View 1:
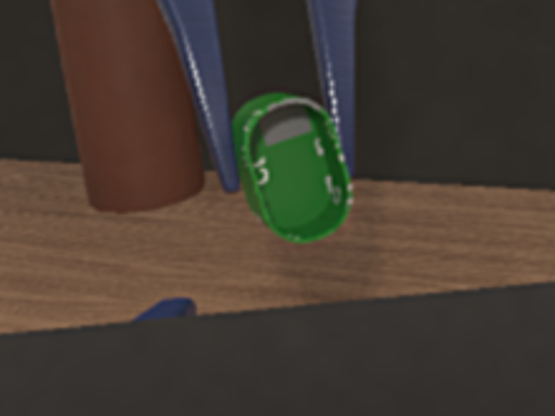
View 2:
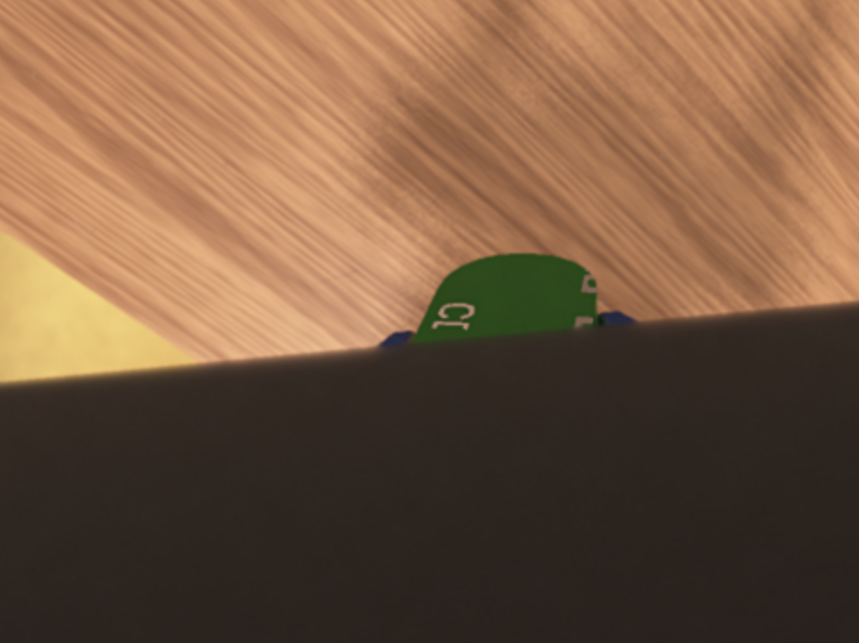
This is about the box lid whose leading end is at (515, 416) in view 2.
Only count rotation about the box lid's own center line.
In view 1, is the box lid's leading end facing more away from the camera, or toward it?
toward
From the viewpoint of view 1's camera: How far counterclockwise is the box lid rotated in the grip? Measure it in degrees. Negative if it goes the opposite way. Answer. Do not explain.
14
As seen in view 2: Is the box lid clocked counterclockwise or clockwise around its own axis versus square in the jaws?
clockwise
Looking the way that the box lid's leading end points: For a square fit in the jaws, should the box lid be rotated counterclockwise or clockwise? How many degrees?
counterclockwise, 14°
